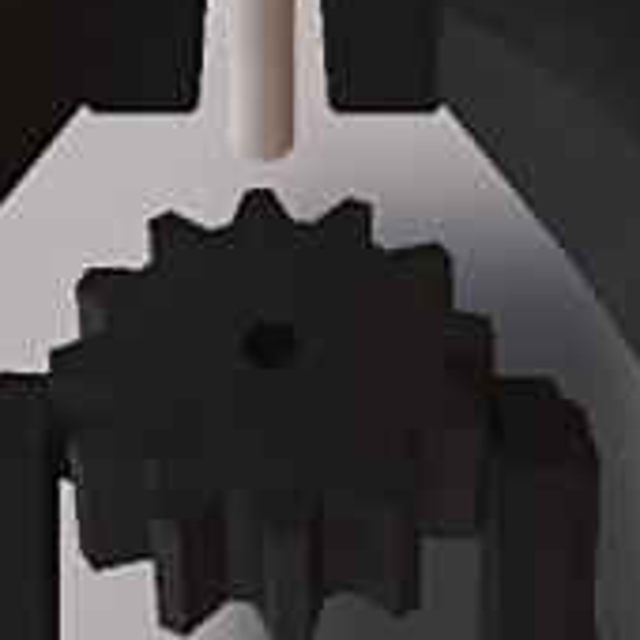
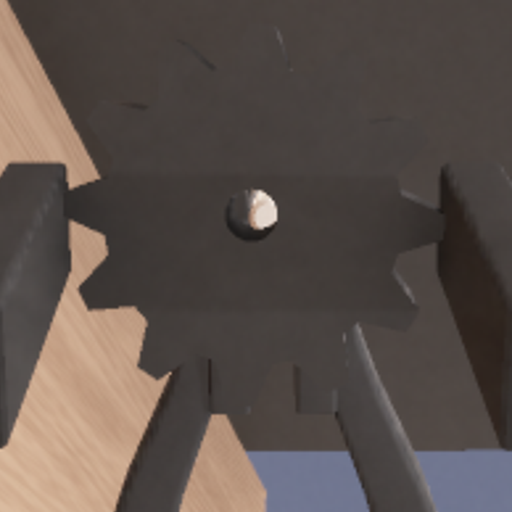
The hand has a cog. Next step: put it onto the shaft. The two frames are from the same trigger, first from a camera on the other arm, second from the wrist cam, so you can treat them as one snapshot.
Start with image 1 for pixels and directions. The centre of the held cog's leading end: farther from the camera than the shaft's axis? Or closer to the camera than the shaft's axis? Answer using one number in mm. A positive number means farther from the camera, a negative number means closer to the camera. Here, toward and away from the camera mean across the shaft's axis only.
3.9
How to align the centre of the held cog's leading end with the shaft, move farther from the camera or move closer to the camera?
closer
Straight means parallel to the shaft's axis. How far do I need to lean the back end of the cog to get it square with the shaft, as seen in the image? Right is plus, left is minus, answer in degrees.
-2°
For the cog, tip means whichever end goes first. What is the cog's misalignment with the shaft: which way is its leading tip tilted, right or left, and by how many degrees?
Left, 2 degrees
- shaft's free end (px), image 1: [263, 146]
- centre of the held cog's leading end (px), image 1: [272, 344]
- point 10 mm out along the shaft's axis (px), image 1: [263, 230]
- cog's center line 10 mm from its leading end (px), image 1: [275, 418]
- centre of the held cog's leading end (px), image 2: [258, 204]
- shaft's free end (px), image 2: [268, 217]
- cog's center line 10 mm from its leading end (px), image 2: [253, 211]
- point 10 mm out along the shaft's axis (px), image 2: [267, 223]
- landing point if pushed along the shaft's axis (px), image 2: [262, 191]
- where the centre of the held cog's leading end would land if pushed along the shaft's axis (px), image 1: [272, 117]
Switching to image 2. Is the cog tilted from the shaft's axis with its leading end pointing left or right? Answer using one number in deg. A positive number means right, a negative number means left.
2
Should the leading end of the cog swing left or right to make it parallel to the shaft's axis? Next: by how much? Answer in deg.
2° left
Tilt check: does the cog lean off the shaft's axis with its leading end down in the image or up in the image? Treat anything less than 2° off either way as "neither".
neither
